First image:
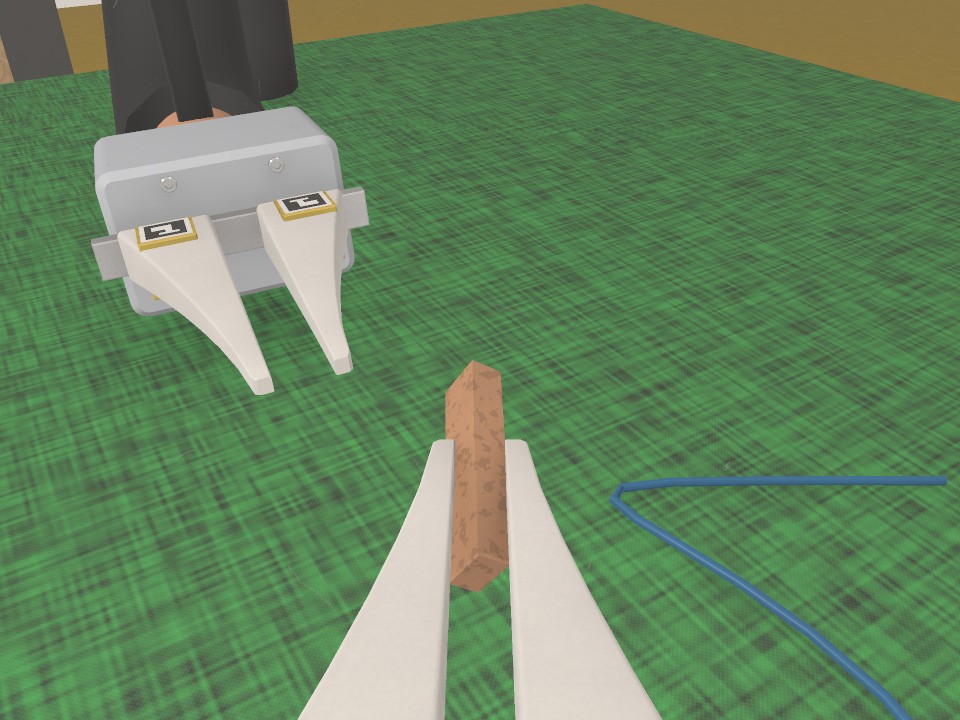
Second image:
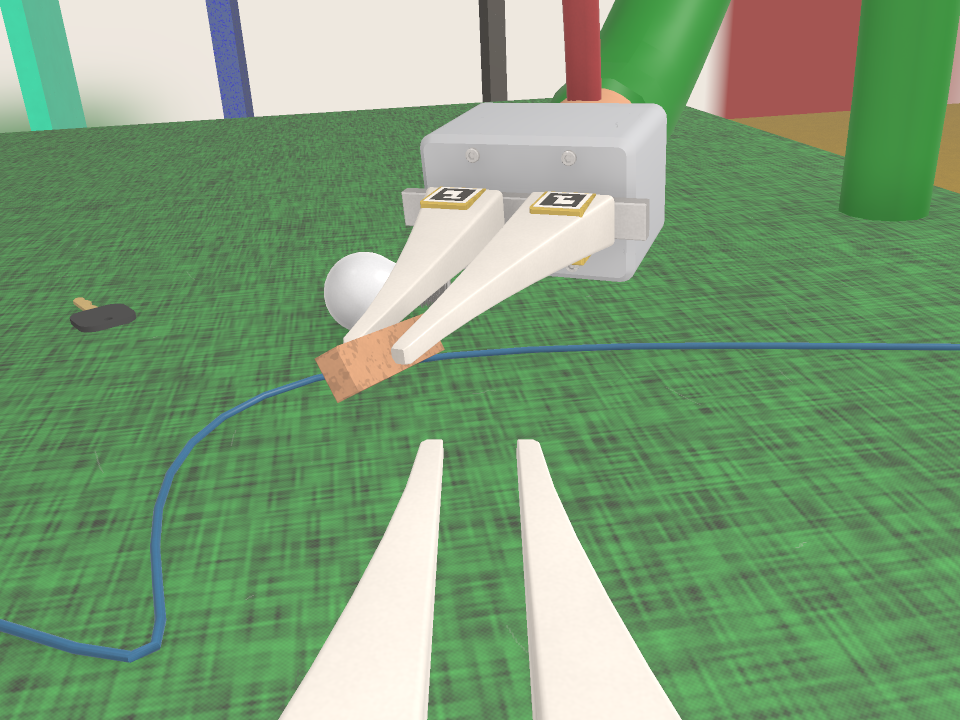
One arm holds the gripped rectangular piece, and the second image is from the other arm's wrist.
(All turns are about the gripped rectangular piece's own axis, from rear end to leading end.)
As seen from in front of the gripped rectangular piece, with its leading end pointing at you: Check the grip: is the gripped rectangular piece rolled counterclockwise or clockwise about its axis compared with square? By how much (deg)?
Counterclockwise, 31°
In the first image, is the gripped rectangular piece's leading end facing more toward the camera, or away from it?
Away
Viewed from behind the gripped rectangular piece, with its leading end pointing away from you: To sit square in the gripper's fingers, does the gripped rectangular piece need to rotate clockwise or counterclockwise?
Counterclockwise
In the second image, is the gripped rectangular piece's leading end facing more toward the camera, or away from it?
Toward
